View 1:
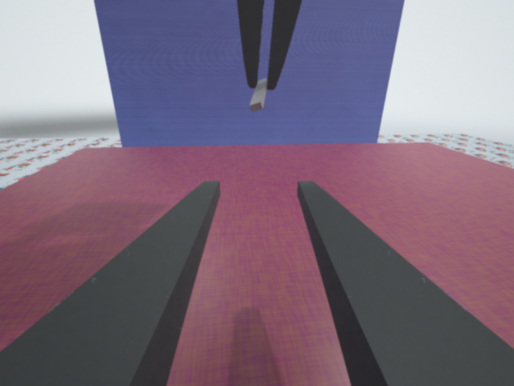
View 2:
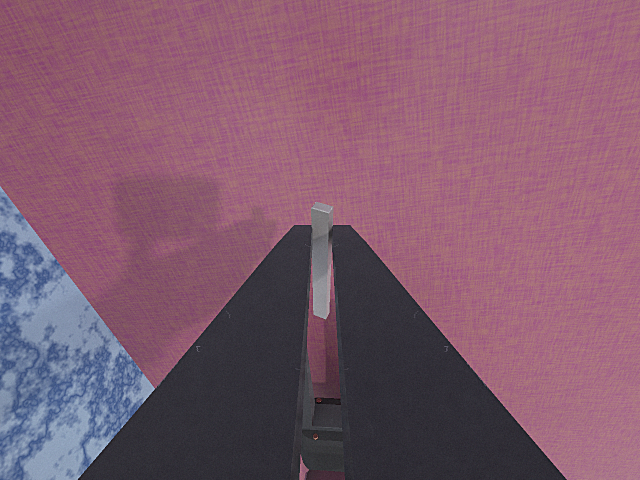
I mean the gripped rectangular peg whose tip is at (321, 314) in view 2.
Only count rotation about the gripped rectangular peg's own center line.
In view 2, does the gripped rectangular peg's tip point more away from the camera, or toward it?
away
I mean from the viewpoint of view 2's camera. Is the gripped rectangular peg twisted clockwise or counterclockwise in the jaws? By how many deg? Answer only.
clockwise, 24°
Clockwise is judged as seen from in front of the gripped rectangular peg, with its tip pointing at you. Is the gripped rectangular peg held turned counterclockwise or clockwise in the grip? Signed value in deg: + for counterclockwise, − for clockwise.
24
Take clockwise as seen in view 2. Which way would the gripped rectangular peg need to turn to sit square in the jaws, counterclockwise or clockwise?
counterclockwise
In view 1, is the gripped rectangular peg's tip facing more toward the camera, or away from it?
toward
